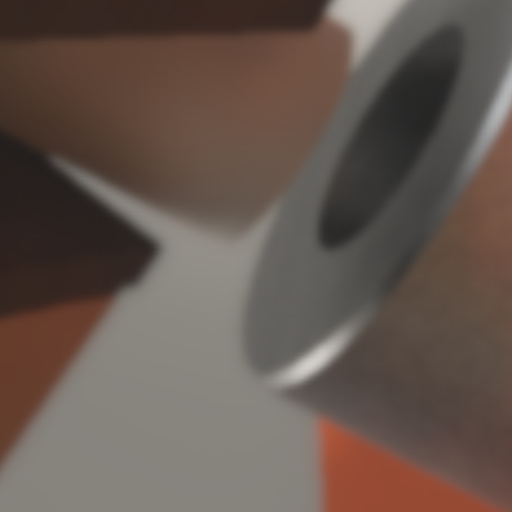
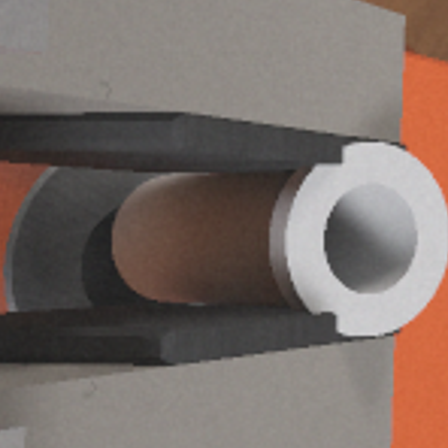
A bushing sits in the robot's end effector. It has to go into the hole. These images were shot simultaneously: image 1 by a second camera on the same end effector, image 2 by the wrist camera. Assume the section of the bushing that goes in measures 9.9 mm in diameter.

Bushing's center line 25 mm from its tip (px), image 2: [361, 238]
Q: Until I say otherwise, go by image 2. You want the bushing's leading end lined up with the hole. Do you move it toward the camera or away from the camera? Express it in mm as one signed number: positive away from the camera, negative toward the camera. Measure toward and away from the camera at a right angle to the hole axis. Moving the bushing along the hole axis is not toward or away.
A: 0
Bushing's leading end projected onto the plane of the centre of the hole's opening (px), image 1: [360, 176]
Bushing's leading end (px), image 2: [172, 238]
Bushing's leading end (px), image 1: [284, 134]
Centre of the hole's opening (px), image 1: [390, 135]
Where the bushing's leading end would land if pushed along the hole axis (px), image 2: [148, 237]
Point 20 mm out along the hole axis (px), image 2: [286, 267]
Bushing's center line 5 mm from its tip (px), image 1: [176, 75]
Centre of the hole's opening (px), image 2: [144, 264]
